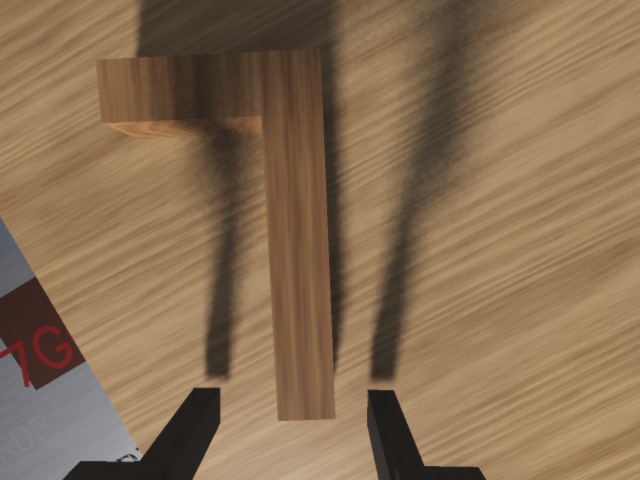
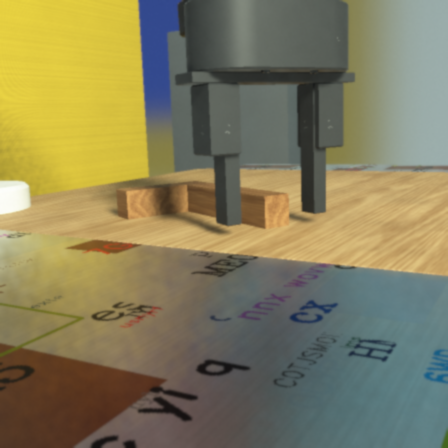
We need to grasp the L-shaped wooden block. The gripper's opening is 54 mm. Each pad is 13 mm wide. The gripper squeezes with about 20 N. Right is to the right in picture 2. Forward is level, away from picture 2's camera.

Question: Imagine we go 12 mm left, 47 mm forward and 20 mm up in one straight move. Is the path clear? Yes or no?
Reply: Yes
